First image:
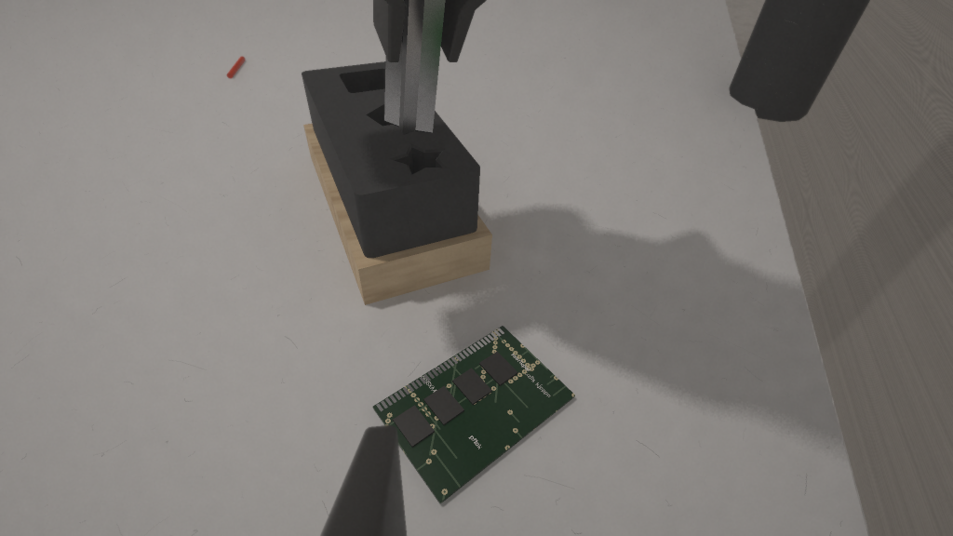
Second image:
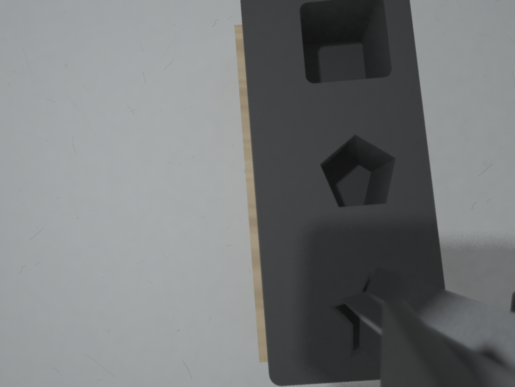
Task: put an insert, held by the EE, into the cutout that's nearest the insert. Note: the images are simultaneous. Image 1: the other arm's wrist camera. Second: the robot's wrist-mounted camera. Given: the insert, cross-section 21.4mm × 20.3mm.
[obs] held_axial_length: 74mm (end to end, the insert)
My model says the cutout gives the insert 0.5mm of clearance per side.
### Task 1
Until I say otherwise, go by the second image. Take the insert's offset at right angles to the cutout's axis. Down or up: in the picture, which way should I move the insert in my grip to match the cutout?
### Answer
down
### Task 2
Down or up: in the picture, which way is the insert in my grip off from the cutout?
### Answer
up
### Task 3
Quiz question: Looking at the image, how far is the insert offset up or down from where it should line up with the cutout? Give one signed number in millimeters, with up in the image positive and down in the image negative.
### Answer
+6 mm
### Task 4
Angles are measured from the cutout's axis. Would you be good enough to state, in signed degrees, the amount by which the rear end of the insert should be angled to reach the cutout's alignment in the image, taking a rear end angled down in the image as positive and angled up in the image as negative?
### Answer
-1.7°
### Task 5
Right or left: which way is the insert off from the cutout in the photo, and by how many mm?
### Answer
Left, 2 mm
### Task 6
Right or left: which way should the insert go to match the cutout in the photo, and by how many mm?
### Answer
Right, 2 mm
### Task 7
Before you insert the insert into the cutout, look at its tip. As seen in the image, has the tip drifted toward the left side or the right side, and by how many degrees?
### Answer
The left side, 6.1 degrees
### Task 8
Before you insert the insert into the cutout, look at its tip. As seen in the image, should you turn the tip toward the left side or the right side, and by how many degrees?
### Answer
The right side, 6.1 degrees
